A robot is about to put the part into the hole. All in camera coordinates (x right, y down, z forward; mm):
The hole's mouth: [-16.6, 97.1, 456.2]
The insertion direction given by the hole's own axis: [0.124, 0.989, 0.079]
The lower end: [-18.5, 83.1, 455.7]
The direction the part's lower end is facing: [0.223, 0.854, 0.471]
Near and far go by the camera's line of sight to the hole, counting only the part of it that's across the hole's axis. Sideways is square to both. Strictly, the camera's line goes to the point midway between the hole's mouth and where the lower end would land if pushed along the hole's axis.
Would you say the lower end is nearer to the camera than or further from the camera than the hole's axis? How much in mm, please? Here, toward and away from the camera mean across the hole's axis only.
Further, 0.6 mm
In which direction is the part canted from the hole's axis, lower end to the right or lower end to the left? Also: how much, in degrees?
Right, 8.0°
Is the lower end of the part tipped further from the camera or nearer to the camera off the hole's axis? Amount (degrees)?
Further, 23.3°
